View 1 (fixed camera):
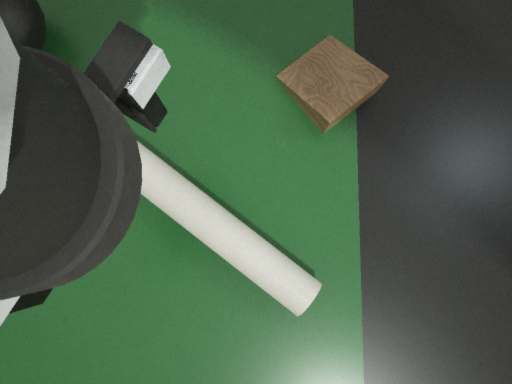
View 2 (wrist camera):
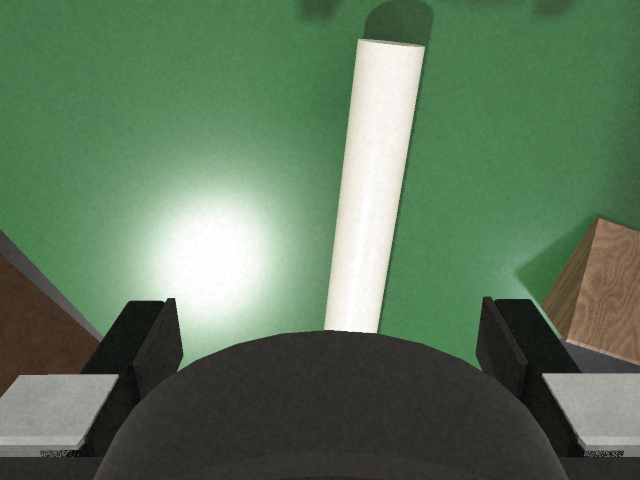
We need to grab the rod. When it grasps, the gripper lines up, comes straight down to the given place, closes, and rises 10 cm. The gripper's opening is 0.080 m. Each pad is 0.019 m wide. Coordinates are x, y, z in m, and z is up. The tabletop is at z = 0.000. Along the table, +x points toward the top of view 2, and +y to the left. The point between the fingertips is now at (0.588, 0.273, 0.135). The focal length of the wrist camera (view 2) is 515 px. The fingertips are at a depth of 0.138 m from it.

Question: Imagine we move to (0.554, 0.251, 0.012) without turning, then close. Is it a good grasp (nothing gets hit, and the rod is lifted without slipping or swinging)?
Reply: Yes

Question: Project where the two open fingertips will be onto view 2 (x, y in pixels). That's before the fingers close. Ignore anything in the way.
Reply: (291, 248) and (448, 247)

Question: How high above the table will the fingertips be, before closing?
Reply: 0.012 m

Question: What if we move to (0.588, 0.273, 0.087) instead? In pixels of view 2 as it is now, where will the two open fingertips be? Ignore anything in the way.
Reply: (216, 250) and (442, 248)

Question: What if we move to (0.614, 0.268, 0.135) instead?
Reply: (186, 239) and (510, 237)

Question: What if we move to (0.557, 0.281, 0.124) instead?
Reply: (175, 390) and (431, 390)

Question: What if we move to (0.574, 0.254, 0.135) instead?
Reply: (253, 368) and (541, 367)
